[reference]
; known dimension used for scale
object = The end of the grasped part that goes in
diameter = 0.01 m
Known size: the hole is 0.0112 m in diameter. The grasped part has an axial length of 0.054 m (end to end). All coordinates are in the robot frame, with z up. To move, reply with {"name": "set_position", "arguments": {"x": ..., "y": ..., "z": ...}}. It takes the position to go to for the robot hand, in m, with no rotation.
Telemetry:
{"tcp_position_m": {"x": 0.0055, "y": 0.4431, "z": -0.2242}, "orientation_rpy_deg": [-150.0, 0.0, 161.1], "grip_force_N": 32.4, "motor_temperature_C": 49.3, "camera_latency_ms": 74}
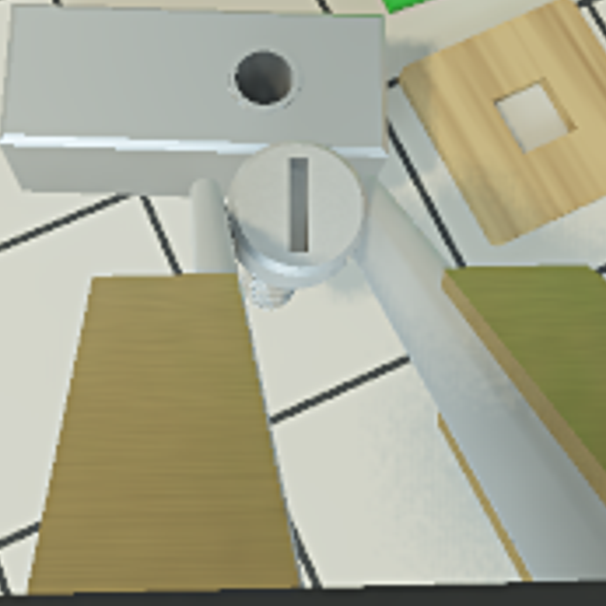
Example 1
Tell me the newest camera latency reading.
74 ms
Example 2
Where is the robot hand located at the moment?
{"x": 0.0055, "y": 0.4431, "z": -0.2242}
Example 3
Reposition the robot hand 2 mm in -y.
{"name": "set_position", "arguments": {"x": 0.0055, "y": 0.4411, "z": -0.2242}}
